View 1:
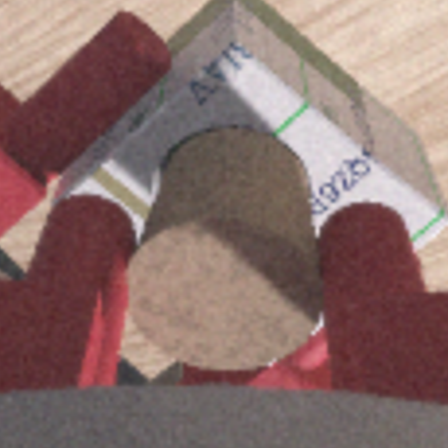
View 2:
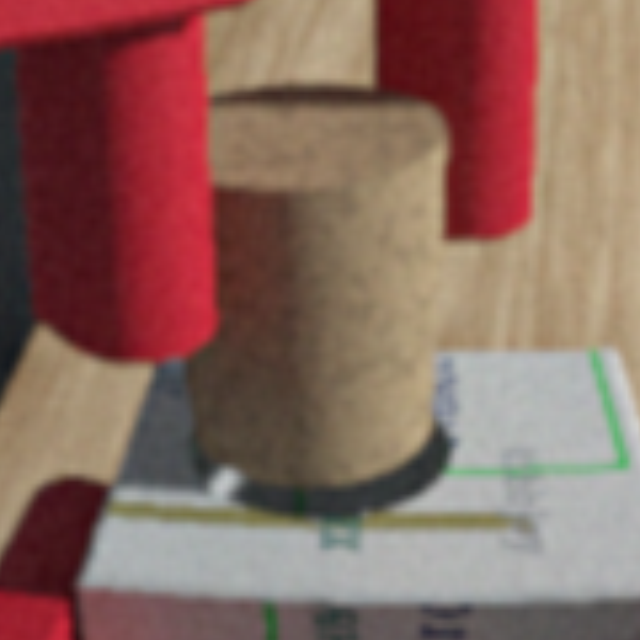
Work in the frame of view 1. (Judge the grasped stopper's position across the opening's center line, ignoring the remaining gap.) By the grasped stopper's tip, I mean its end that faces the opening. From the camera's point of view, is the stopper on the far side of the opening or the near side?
The near side

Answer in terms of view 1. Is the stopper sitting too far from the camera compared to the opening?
No

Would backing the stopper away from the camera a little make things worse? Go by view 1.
No

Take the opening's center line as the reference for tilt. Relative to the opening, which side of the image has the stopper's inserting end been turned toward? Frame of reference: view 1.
Right

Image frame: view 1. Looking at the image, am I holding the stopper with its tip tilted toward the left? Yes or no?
No

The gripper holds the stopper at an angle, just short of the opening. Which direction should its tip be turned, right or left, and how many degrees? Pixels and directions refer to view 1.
Left, 3 degrees
